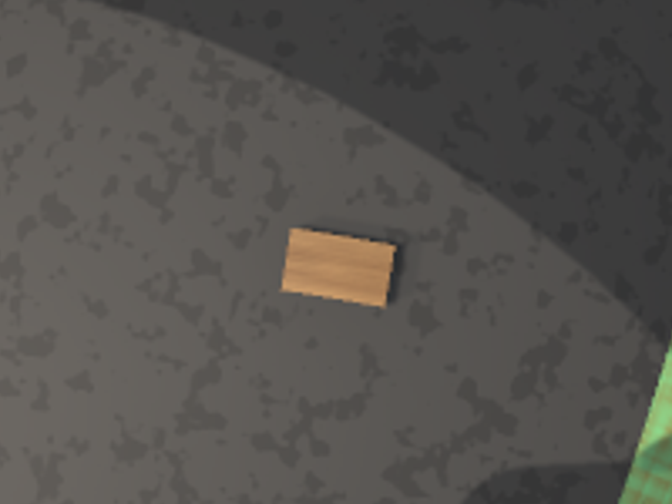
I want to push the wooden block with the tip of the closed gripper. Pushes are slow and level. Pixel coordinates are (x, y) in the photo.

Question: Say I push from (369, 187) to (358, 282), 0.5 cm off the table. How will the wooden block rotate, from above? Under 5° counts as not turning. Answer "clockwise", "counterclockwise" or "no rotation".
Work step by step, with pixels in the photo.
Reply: In the photo, it goes mostly down.
The center of mass is at (336, 267).
The push's line passes right of the center of mass.
Pushing down, right of the center of mass, turns it clockwise.
Answer: clockwise
